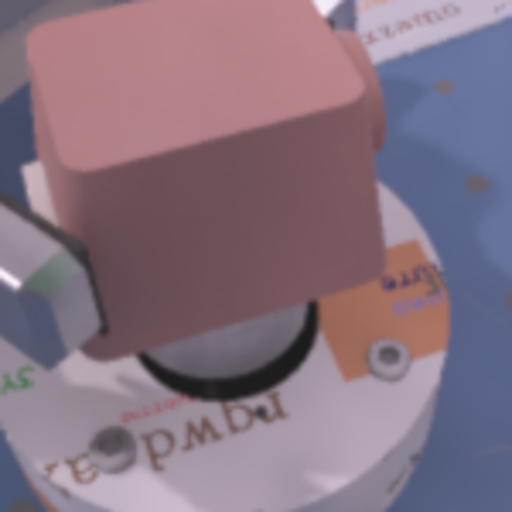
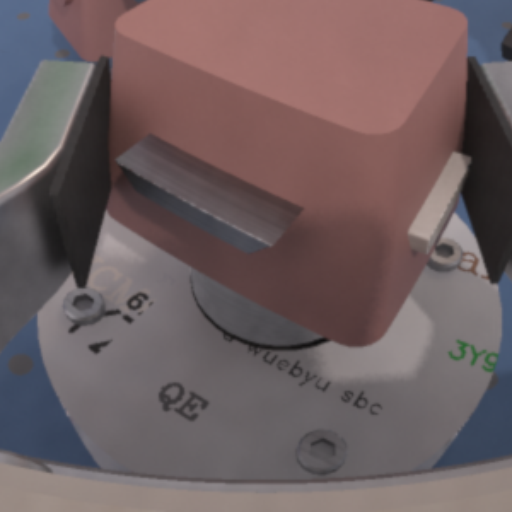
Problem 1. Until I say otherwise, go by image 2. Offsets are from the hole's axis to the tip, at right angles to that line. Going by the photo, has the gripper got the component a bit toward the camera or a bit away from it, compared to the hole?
A bit toward the camera, 1.6 mm.

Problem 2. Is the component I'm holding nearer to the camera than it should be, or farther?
It's nearer than it should be.

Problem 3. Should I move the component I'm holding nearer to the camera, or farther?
I should move it farther.
